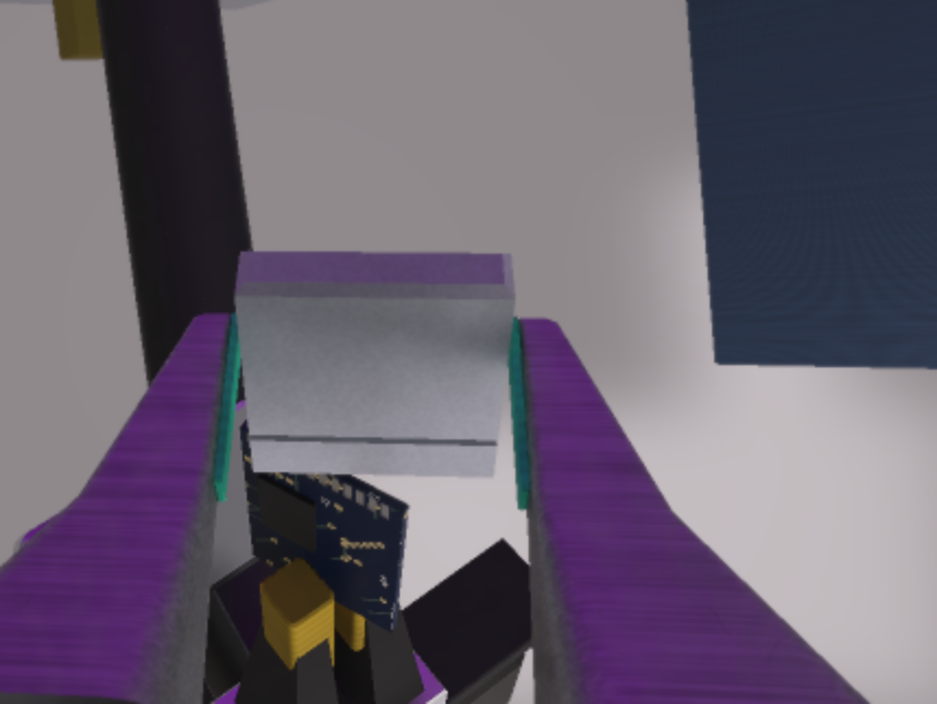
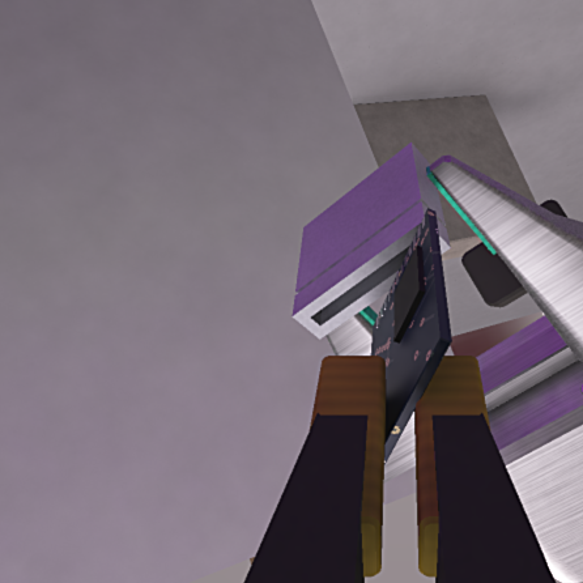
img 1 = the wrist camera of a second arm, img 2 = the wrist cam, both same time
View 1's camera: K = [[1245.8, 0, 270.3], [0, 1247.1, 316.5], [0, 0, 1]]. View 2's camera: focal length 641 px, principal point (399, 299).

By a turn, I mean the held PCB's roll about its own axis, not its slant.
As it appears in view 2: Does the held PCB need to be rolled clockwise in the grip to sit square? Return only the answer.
No

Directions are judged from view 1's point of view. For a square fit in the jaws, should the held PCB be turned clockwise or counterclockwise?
Clockwise

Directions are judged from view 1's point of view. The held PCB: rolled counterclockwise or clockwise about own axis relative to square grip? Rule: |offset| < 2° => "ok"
Counterclockwise
